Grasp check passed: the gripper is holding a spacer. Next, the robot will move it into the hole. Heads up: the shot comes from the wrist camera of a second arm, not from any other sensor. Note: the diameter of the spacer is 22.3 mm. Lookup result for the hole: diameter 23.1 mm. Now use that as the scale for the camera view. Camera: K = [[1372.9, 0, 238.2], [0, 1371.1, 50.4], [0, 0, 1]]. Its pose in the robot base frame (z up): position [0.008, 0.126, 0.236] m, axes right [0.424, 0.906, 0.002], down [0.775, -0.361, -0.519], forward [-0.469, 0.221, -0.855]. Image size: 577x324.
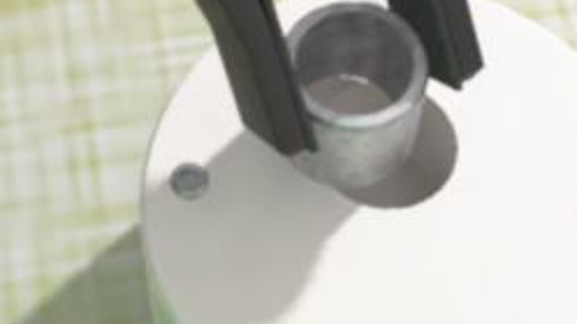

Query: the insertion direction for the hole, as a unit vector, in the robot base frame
[0.00, 0.00, -1.00]
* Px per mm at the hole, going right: 6.3
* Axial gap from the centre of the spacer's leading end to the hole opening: 0.10 cm
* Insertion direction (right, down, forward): [0.00, 0.52, 0.85]
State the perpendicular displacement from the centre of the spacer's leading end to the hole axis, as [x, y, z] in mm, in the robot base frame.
[5.5, 4.6, 0.0]
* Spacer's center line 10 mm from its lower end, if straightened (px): (349, 93)
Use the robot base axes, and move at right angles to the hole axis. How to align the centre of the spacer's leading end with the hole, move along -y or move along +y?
+y
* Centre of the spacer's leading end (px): (344, 123)
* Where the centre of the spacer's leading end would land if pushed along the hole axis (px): (344, 126)
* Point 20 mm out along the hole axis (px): (398, 80)
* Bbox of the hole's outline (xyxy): [313, 81, 458, 209]
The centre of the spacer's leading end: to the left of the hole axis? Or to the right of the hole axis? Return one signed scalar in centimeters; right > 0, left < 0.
-0.69
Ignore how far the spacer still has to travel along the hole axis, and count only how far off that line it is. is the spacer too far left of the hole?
yes
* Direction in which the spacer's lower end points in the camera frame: [-0.01, 0.50, 0.87]
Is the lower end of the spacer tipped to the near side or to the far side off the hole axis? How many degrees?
1 degree to the far side
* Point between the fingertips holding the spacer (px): (364, 107)
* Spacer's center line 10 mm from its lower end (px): (349, 94)
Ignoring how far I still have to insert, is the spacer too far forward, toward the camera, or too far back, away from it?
It's too far back.
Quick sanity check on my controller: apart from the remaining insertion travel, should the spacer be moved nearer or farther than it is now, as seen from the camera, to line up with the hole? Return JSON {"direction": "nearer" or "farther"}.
{"direction": "nearer"}
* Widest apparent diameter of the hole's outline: 146 px
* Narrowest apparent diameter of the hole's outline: 127 px
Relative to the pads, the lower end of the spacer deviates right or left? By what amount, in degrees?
1 degree right
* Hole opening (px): (385, 143)
